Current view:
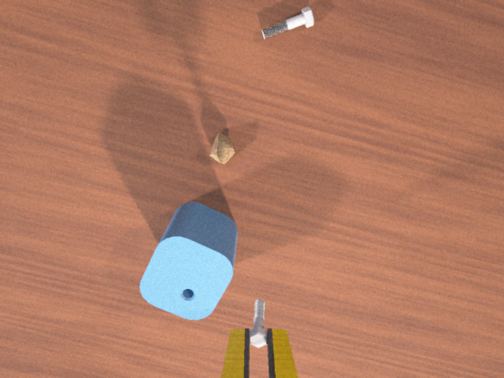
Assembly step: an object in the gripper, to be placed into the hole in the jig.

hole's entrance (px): (187, 294)
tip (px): (259, 302)
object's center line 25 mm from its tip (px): (258, 339)
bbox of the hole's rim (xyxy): [182, 289, 193, 299]
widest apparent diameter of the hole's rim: 11 px
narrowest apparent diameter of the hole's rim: 9 px
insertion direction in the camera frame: [0.02, -0.36, 0.93]
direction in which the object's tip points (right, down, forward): [0.05, -0.36, 0.93]
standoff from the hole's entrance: 8.9 mm
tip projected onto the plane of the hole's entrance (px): (259, 292)
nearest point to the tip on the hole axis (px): (184, 305)

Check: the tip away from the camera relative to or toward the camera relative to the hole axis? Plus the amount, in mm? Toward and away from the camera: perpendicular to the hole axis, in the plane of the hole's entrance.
toward, 7.9 mm

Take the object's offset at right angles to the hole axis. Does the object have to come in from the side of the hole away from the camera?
No

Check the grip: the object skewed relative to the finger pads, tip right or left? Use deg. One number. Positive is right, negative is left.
+3
